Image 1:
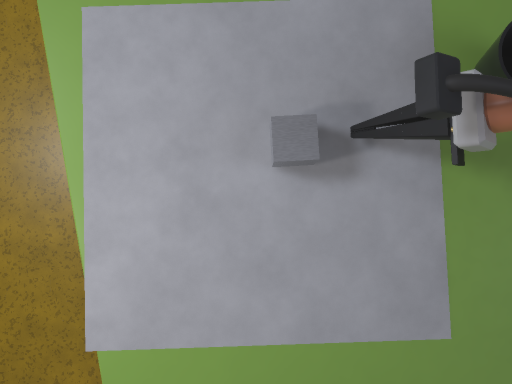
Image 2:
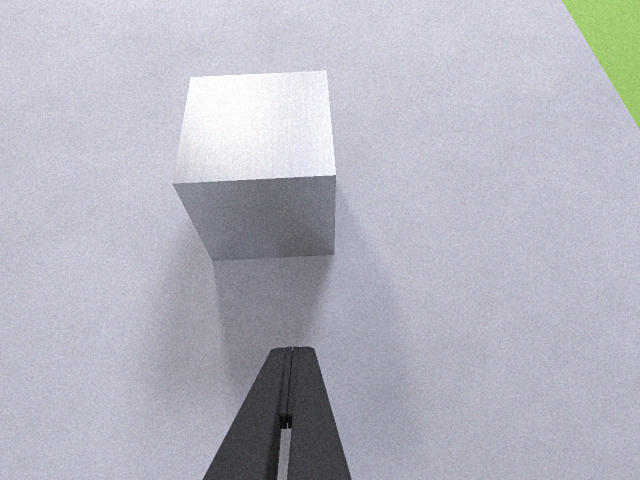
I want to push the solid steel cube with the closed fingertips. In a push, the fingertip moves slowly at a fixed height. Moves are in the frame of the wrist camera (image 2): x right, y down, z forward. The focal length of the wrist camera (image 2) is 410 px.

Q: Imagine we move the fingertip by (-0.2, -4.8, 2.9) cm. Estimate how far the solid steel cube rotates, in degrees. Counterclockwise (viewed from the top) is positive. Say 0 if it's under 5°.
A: 6

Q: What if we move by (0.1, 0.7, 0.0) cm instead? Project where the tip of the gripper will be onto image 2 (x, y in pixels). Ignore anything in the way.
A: (295, 375)

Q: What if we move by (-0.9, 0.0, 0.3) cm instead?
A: (264, 350)

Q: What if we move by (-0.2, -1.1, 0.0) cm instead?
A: (288, 316)

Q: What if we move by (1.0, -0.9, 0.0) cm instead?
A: (325, 323)

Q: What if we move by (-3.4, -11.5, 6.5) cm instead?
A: (229, 71)

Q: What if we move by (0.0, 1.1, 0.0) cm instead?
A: (293, 386)

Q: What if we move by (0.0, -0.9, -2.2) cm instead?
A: (287, 342)
